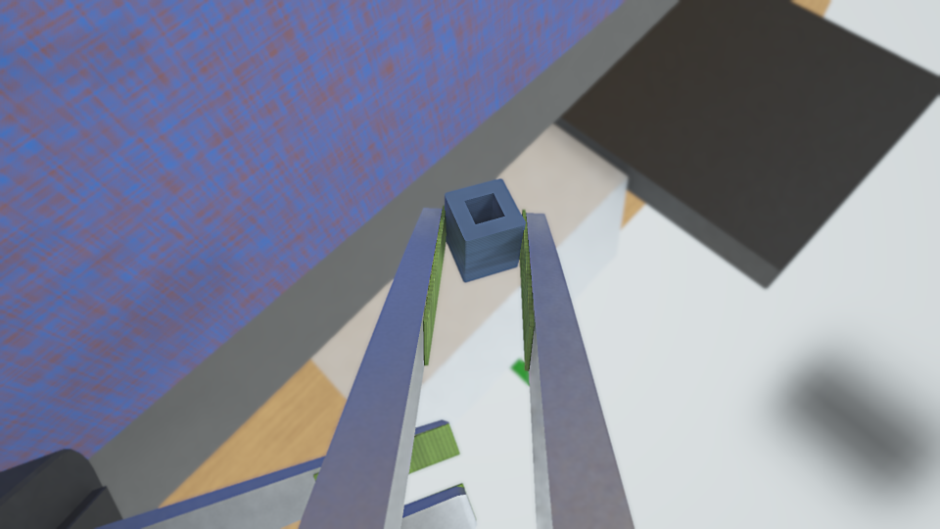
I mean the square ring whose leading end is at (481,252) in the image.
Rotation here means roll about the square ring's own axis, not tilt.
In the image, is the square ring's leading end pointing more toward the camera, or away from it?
away

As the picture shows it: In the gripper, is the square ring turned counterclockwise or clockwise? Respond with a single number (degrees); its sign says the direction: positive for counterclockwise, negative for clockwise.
+23
